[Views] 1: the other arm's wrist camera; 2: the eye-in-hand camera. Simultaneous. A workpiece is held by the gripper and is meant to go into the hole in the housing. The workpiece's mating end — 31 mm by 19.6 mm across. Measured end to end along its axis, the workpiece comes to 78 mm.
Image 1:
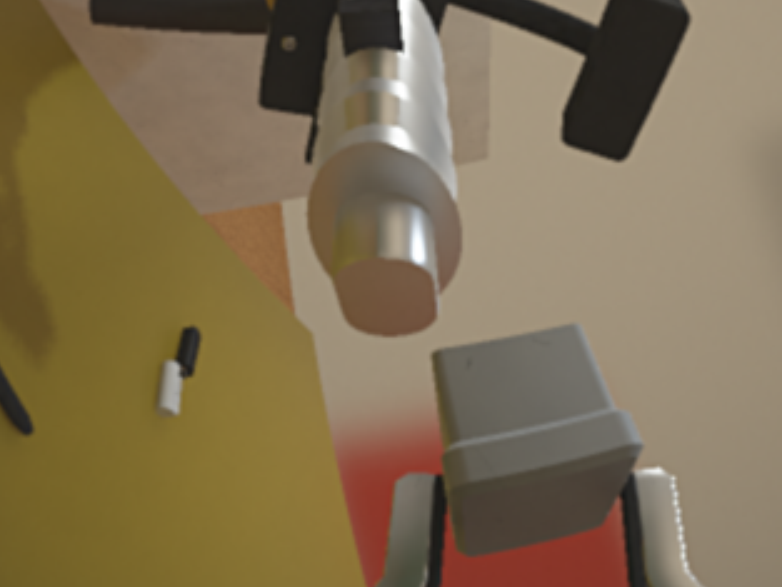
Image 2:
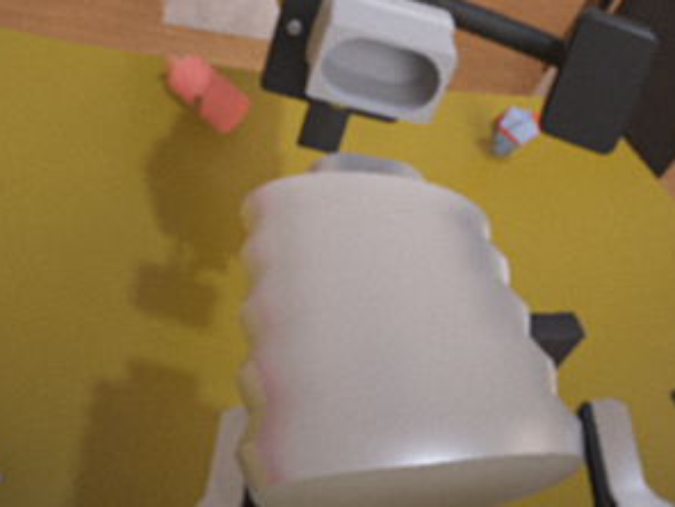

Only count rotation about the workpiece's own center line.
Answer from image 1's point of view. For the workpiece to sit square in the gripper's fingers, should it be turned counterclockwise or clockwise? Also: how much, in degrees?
clockwise, 19 deg

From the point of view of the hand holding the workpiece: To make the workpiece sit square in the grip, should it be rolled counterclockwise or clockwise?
counterclockwise

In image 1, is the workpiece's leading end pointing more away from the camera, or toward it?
toward

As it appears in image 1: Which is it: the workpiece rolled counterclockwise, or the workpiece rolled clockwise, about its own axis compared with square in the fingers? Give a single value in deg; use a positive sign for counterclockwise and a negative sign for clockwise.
19
